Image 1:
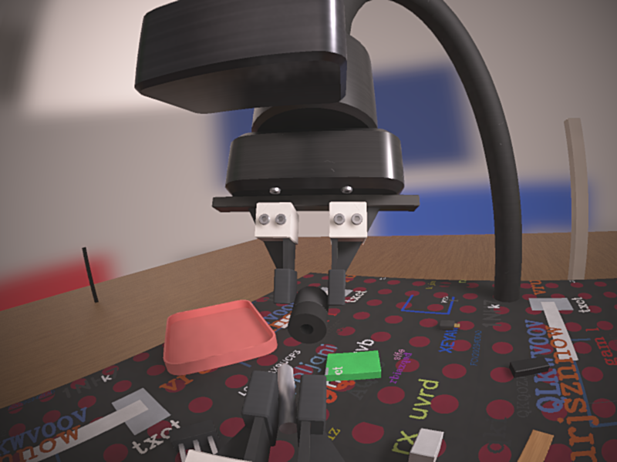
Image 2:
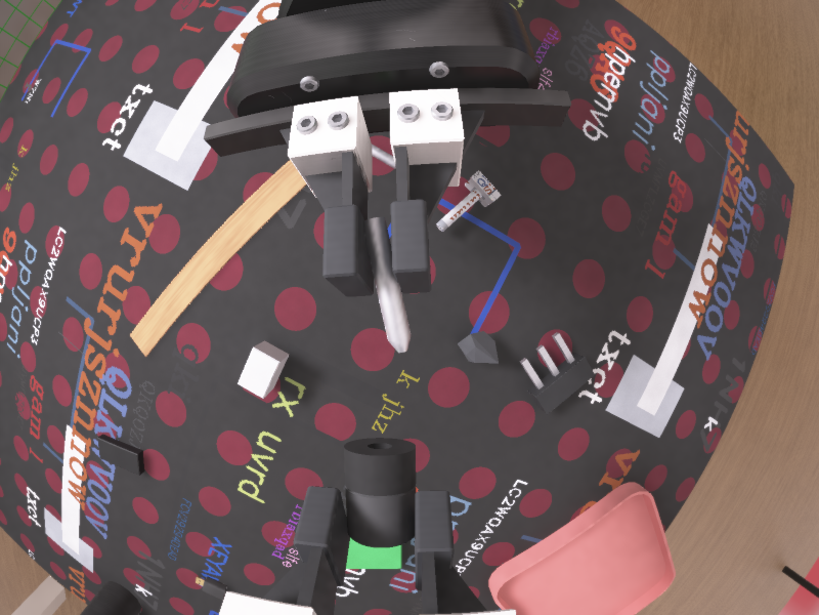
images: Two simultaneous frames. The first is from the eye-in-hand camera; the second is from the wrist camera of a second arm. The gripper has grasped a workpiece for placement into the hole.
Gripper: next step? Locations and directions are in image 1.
Tilt the workpiece's back end 10° to the left and 11° further from the camera, pivoting on its leading end. Shift the workpiece 5.5 mm to the right and 1.1 mm nearer to the camera. Then guide it straight in.
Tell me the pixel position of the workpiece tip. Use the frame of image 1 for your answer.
x=284, y=365
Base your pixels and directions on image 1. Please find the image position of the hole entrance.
x=306, y=329
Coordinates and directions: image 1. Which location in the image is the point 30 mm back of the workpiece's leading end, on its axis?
x=288, y=424
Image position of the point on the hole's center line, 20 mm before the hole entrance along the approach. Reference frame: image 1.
x=300, y=361
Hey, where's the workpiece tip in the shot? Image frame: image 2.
x=402, y=351
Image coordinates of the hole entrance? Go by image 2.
x=379, y=446
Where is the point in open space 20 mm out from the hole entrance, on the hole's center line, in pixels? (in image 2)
x=379, y=364
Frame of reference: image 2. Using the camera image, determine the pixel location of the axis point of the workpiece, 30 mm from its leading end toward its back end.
x=375, y=227
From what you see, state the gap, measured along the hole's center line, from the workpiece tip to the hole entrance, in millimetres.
23.0 mm
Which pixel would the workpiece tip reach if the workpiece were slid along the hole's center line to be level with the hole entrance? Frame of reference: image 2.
x=402, y=446
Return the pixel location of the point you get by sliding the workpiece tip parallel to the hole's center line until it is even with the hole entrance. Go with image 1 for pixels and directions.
x=294, y=328
